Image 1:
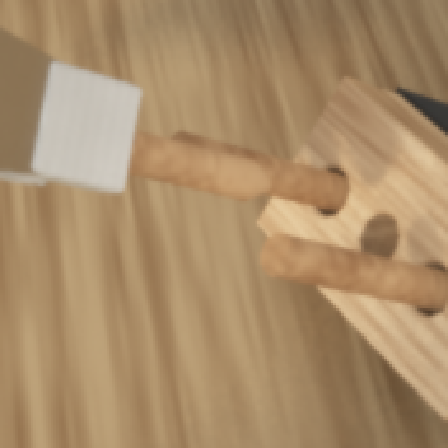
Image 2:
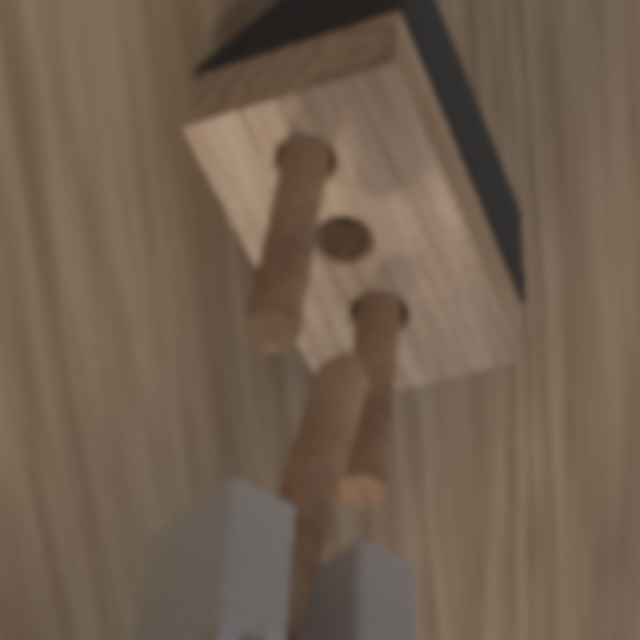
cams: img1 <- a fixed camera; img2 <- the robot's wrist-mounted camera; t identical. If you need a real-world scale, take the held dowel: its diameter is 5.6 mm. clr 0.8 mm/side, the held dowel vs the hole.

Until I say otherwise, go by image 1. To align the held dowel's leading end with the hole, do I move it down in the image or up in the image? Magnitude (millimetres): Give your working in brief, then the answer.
Tip at [266, 184], hole at [377, 238]
Gap along the axis ≈ 24.3 mm
Pushed straight in, it lands at [382, 215]
Its miss has a component of 23.6 px up in the image
Scale that way ≈ 6.97 px/mm
Offset = 23.6 / 6.97 = 3.4 mm
So: Down, 3.4 mm
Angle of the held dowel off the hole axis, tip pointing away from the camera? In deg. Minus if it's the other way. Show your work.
If it were straight, the held dowel would be seen about 45° from end-on
It's seen about 52° from end-on
Its tail end leans 52 - 45 = 7° farther from the camera, so its tip points closer to the camera
So: -7
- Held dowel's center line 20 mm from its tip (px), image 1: [145, 155]
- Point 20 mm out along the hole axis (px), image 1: [282, 214]
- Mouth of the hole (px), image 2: [343, 241]
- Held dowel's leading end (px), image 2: [346, 360]
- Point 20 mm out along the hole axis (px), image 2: [328, 349]
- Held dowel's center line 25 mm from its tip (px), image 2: [299, 521]
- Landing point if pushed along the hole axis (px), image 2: [362, 226]
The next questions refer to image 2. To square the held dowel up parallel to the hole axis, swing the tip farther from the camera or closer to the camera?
Closer
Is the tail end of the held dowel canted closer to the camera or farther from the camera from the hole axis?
Closer
